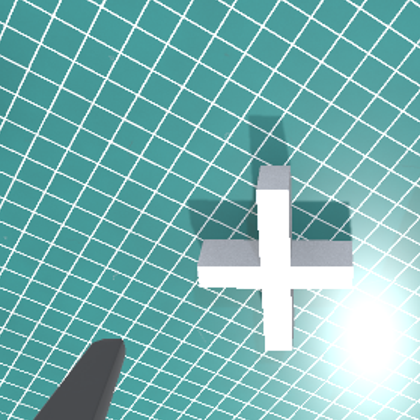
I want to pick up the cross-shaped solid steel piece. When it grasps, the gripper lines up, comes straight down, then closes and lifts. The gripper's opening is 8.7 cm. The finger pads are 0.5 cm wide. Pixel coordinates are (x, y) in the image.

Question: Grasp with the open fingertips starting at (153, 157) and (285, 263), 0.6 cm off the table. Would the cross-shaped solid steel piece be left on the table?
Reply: Yes
